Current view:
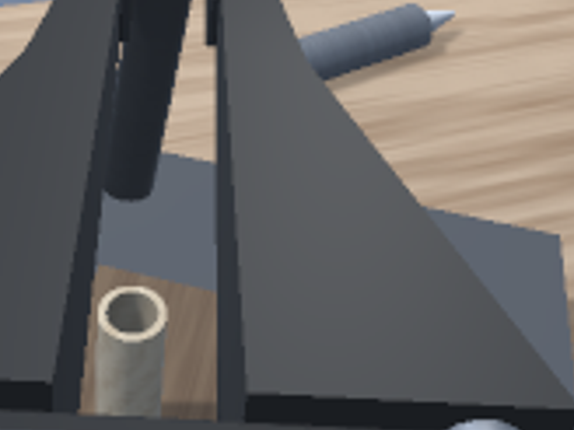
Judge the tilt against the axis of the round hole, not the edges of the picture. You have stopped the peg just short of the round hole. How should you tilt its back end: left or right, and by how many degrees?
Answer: Left, 7°
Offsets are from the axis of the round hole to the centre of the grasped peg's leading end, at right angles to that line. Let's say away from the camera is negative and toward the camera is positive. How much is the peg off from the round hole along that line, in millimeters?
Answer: +4.8 mm
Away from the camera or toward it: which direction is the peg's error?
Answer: Toward the camera.
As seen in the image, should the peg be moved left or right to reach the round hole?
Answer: Right
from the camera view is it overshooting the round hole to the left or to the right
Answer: to the left
